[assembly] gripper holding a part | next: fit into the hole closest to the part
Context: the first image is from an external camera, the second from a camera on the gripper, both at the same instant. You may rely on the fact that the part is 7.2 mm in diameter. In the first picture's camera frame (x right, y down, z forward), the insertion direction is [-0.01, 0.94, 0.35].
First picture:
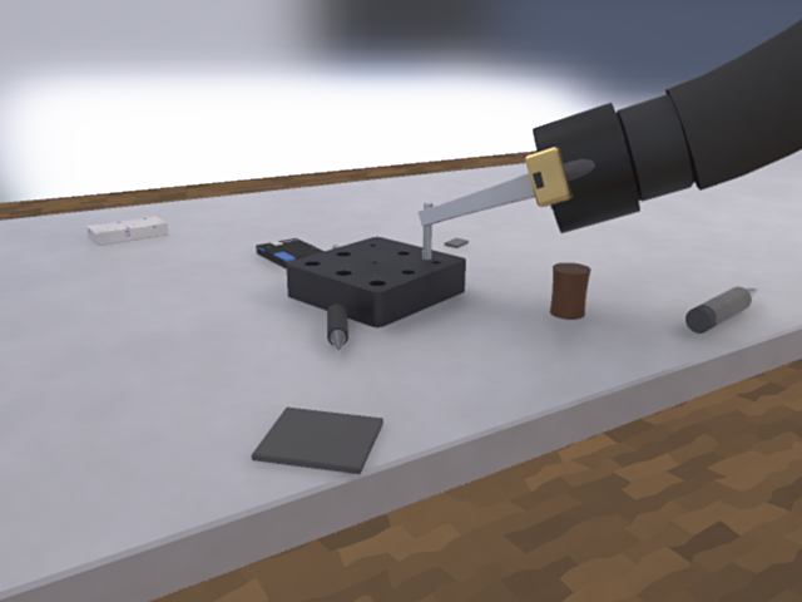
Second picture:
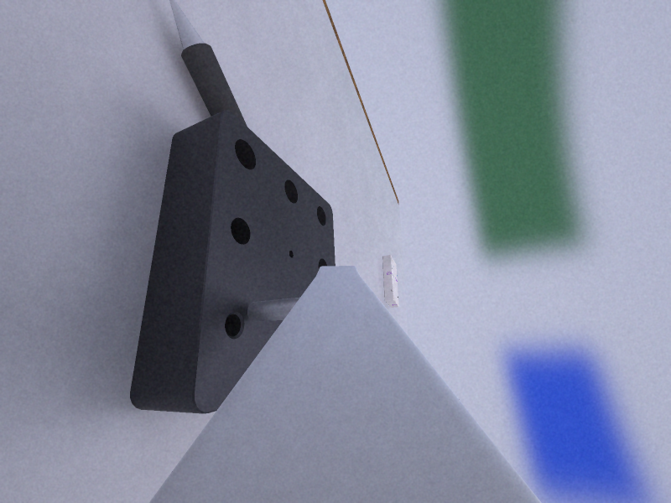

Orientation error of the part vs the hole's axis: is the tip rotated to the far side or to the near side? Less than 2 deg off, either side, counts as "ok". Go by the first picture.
ok

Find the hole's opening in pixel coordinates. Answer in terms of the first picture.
(436, 262)

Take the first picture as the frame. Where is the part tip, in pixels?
(426, 258)

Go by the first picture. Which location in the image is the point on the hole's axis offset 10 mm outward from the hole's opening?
(436, 250)

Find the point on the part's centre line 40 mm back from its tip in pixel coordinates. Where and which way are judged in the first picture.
(428, 209)

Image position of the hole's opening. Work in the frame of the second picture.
(235, 325)

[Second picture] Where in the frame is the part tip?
(254, 311)

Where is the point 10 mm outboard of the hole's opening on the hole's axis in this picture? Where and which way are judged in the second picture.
(258, 322)

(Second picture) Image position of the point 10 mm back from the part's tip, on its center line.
(277, 309)

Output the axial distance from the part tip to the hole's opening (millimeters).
2.8 mm

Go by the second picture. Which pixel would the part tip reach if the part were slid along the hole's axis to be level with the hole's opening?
(247, 312)

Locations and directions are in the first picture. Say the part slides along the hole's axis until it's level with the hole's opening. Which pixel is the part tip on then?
(426, 261)
